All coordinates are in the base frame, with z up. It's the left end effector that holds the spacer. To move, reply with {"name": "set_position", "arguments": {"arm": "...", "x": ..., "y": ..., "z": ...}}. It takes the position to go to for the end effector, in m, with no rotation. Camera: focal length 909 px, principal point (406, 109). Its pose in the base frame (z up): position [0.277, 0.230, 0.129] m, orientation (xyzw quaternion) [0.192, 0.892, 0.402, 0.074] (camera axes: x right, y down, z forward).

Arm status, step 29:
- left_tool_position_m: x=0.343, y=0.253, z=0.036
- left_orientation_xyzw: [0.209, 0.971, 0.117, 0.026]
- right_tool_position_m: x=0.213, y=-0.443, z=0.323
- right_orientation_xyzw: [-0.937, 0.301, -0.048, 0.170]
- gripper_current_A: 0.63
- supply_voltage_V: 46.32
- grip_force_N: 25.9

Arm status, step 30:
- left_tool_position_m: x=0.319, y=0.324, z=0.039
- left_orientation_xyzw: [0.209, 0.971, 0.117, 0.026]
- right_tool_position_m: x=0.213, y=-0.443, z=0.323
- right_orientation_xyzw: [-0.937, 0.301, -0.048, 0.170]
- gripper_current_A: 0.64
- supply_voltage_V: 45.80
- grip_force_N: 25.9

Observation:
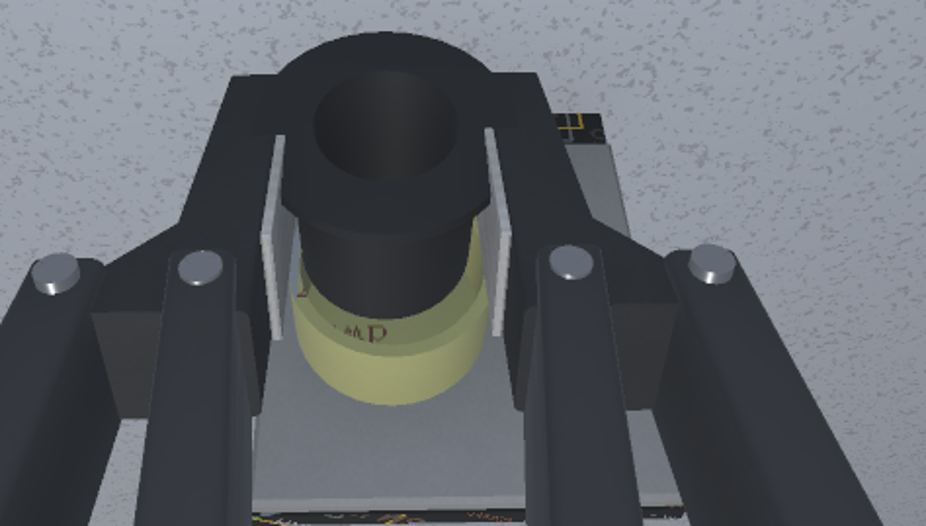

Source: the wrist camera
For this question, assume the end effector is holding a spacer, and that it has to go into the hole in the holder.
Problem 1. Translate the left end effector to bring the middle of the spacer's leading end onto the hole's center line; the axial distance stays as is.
{"name": "set_position", "arguments": {"arm": "left", "x": 0.318, "y": 0.324, "z": 0.039}}
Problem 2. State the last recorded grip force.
25.9 N
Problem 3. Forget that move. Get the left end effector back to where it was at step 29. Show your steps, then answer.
Now at x=0.319, y=0.324, z=0.039
Move by x=0.024, y=-0.071, z=-0.003
x: 0.319 + 0.024 = 0.343
y: 0.324 - 0.071 = 0.253
z: 0.039 - 0.003 = 0.036
So: {"name": "set_position", "arguments": {"arm": "left", "x": 0.343, "y": 0.253, "z": 0.036}}
